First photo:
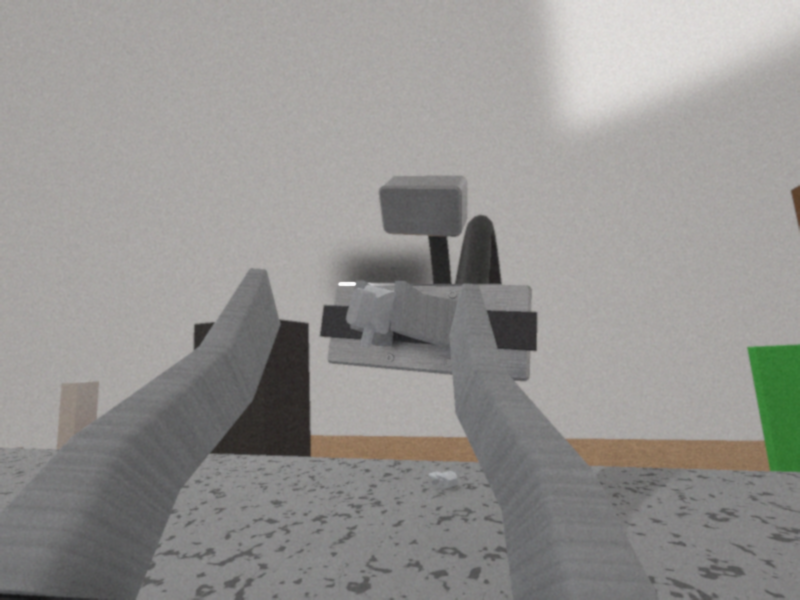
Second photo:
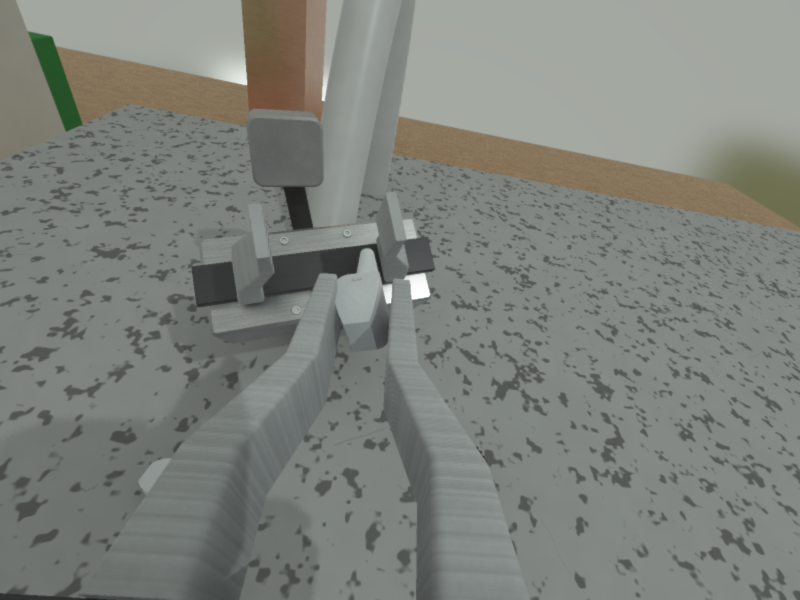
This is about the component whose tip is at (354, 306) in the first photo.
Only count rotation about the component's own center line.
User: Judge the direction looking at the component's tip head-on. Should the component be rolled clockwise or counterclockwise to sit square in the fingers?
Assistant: counterclockwise

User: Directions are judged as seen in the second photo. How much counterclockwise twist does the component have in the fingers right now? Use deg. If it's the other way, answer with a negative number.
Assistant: 13

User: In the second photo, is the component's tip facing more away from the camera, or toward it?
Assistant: away

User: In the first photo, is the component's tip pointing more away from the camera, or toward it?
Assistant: toward

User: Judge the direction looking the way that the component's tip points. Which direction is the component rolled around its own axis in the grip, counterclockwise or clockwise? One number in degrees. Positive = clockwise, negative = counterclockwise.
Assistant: -13

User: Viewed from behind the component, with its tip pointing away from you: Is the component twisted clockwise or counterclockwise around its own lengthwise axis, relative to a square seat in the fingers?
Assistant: counterclockwise
